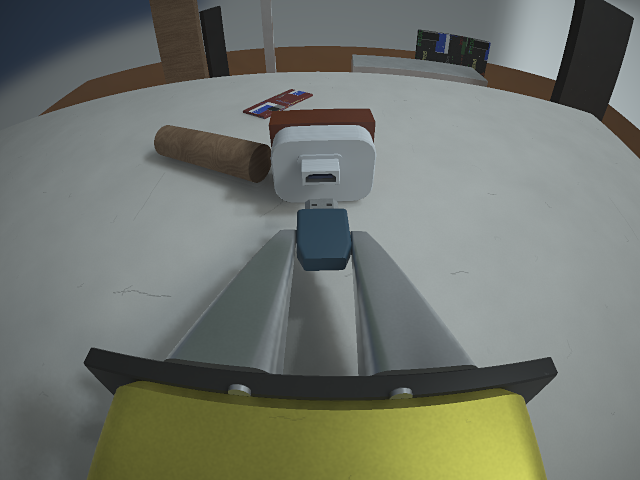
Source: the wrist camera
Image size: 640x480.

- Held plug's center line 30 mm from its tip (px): [324, 256]
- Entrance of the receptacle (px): [320, 178]
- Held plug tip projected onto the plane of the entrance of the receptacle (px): [320, 180]
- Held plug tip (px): [321, 202]

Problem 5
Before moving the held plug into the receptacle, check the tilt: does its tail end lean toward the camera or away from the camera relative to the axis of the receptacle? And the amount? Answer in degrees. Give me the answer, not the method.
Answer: 0 deg

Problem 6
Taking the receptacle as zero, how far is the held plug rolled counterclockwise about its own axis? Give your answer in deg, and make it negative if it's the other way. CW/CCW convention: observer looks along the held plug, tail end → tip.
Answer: -1

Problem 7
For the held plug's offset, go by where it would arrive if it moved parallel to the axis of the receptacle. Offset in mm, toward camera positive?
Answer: -1 mm

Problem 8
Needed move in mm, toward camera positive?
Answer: 1 mm
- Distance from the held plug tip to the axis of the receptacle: 1 mm
